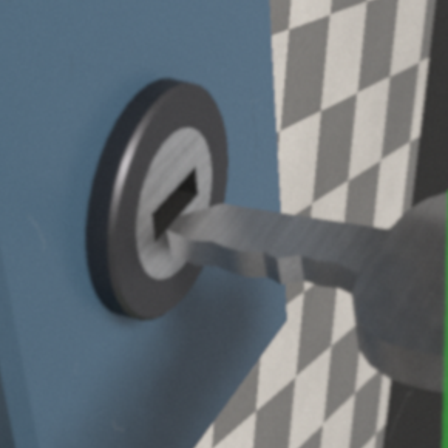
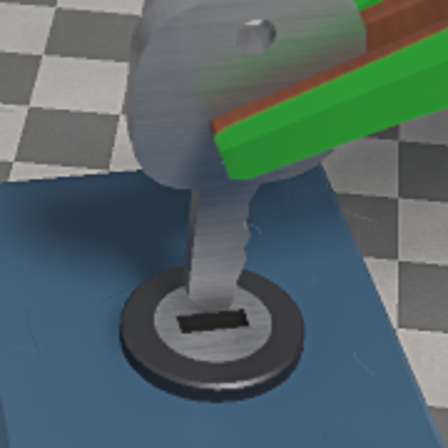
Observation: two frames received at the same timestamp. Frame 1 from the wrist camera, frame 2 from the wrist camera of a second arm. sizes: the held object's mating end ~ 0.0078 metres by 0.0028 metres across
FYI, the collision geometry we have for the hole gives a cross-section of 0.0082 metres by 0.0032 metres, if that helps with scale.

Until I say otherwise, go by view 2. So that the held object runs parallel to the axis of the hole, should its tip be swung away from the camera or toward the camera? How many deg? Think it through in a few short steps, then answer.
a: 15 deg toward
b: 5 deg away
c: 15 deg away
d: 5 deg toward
Tip at (215, 303)
30 mm back along its center line: (242, 96)
If it were straight, that would be at (237, 81)
The difference has a component of 13.2 px toward the camera
At about 5.58 px/mm, that's 13.2 / 5.58 = 2.4 mm
Its rear end leans asin(2.4 / 30) = 5° that way, so its tip points away from the camera
Answer: d

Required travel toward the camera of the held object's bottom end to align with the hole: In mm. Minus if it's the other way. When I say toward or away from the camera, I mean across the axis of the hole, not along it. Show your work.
View 2: tip at (215, 303), hole at (212, 321)
View 1: tip at (175, 235), hole at (175, 203)
Let g be the gap along the axis, d the offset away from view 2's camera, and s the offset to the right in view 2
s ≈ 0.1 mm
In view 2 it looks 2.1 mm out along the axis: 0.75 g + 0.66 d = 2.1
In view 1 it looks 2.8 mm across the axis (down is positive): 0.93 d + 0.37 s = 2.8
Solving: g = 0.2 mm, d = 3.0 mm
Answer: 3.0

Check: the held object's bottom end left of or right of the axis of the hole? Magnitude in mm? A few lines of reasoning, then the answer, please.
Tip at (215, 303), hole at (212, 321)
Gap along the axis ≈ 0.3 mm
Pushed straight in, it lands at (215, 305)
Its miss has a component of 1.1 px right
Scale that way ≈ 8.5 px/mm
Offset = 1.1 / 8.5 = 0.1 mm
Answer: Right, 0.1 mm

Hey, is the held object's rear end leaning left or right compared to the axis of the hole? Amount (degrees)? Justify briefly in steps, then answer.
Tip at (215, 303)
30 mm back along its center line: (242, 96)
If it were straight, that would be at (237, 81)
The difference has a component of 6.1 px right
At about 9.75 px/mm, that's 6.1 / 9.75 = 0.6 mm
Its rear end leans asin(0.6 / 30) = 1° that way, so its tip points left
Answer: Right, 1 deg

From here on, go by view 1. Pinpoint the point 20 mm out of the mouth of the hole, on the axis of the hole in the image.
(382, 251)

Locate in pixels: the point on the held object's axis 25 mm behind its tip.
(435, 277)

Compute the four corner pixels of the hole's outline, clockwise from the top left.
(195, 165), (198, 194), (154, 243), (150, 213)

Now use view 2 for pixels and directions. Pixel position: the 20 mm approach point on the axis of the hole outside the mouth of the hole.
(226, 180)

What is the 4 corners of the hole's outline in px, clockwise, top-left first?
(175, 316), (243, 308), (250, 326), (181, 334)

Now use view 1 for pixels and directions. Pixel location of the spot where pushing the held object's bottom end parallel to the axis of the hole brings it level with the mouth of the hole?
(172, 234)

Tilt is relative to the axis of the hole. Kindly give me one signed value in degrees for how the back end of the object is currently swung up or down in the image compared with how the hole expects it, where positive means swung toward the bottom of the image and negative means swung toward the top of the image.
-4°

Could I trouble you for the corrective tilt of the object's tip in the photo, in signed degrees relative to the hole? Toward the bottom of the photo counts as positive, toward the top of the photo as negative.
-4°
